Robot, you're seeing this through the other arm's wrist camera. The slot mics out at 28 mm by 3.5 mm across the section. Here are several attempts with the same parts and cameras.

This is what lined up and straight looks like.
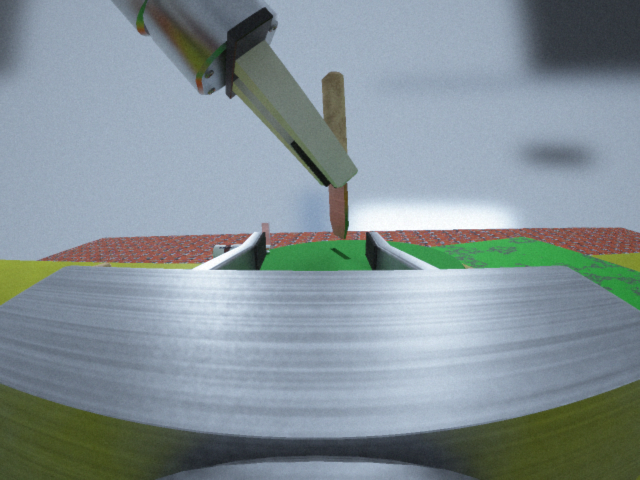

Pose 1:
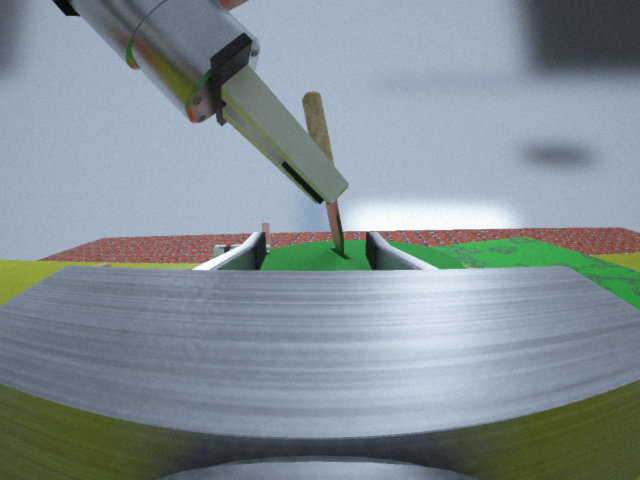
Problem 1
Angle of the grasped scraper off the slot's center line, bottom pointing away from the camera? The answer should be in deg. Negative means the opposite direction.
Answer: -4
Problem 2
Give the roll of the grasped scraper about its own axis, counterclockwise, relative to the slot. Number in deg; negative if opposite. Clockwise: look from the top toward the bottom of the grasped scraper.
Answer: -7
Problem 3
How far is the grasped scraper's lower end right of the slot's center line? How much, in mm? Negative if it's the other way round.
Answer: +0.1
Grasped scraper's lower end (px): (340, 251)

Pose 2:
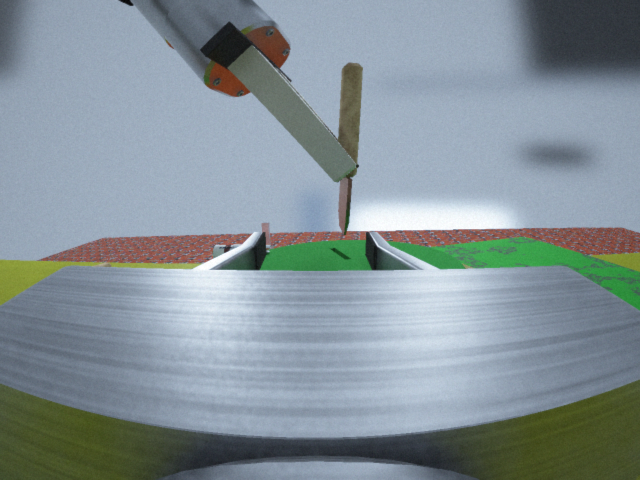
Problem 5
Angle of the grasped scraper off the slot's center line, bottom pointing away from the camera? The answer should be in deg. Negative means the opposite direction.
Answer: +6
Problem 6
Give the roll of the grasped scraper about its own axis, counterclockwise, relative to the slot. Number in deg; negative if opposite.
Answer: -11
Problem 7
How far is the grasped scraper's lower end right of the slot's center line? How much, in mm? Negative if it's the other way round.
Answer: +1.9
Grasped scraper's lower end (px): (342, 230)

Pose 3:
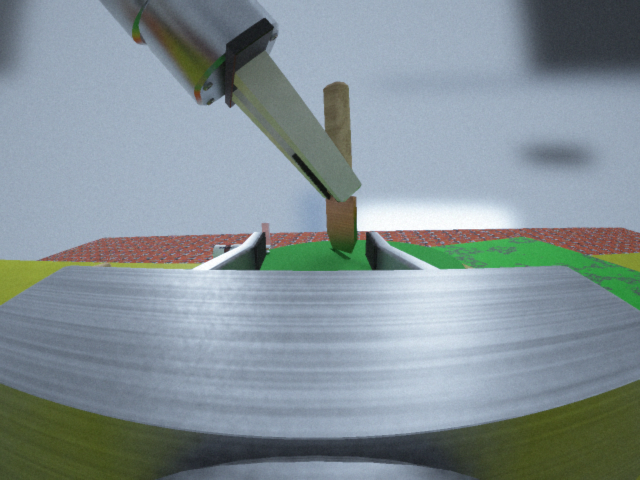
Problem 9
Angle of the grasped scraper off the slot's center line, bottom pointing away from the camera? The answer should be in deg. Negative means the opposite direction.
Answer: 0
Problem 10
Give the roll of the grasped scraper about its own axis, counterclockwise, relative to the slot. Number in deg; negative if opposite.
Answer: +15
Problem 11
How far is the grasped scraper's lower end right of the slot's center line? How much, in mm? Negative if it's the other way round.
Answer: +1.1
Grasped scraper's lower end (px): (341, 250)

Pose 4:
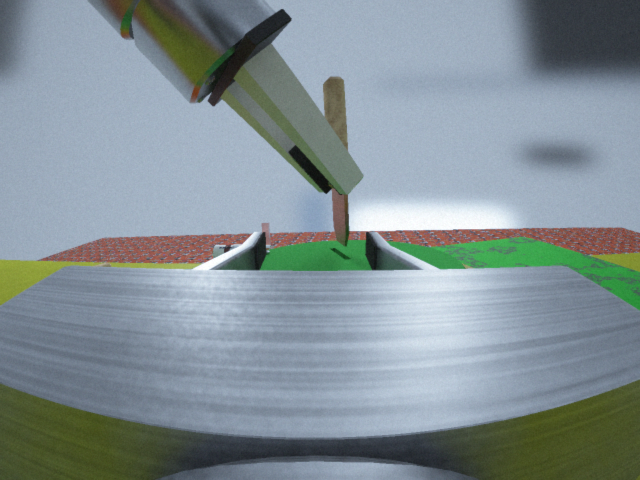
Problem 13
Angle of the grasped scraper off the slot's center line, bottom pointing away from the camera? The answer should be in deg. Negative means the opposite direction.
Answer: -1
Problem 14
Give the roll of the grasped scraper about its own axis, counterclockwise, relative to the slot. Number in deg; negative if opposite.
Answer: -4
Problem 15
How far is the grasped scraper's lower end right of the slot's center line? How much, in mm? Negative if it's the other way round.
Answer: +1.1
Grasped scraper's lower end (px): (341, 243)
